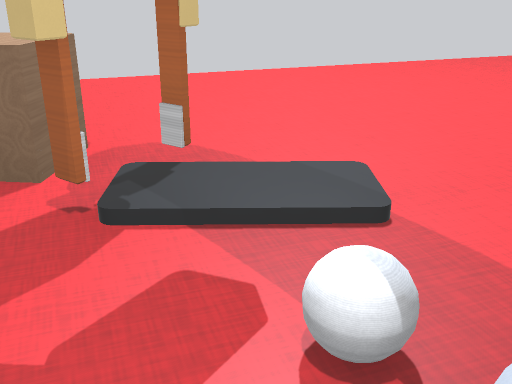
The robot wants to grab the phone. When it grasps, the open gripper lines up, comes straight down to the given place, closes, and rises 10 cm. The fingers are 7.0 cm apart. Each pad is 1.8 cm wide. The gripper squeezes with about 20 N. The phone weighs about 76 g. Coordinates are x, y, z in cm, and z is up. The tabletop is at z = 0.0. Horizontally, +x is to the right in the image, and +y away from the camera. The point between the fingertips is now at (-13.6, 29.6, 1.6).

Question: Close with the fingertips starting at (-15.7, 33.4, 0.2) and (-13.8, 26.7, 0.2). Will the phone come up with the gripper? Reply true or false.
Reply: false
